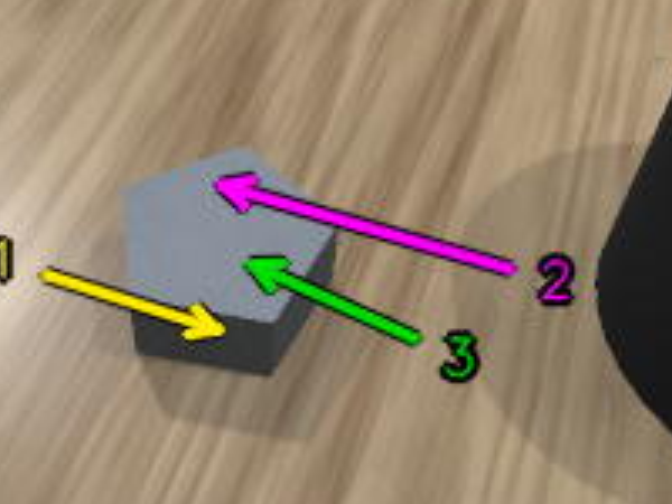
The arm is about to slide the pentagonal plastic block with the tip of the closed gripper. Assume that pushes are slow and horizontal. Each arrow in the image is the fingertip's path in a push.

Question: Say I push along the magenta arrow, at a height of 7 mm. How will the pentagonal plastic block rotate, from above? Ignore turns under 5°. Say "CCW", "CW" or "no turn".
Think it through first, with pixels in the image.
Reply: The push goes from (509, 268) to (222, 185).
In the image, it goes mostly left.
The center of mass is at (222, 261). Projected to the push's height, it's at (222, 267).
The push's line passes above the center of mass.
Pushing left, above the center of mass, turns it counterclockwise.
Answer: CCW
